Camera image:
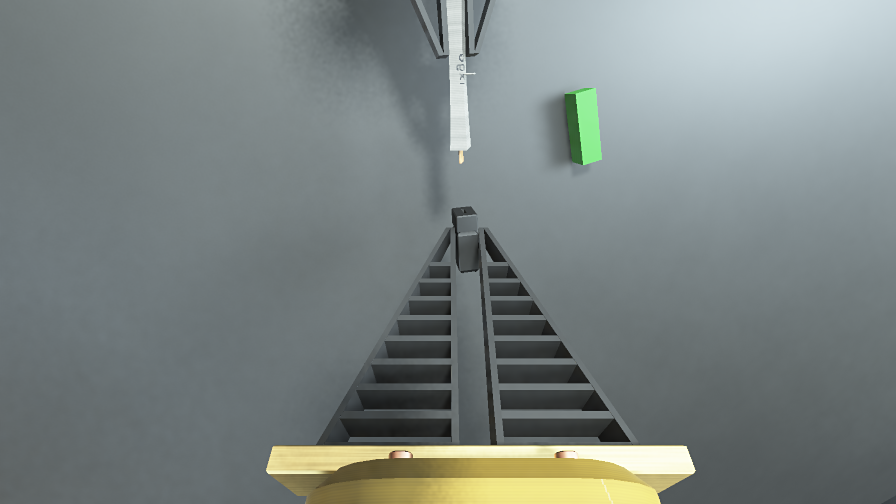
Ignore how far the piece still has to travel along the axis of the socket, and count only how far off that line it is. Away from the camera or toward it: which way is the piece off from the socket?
away
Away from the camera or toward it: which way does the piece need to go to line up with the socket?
toward
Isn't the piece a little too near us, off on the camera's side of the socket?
No
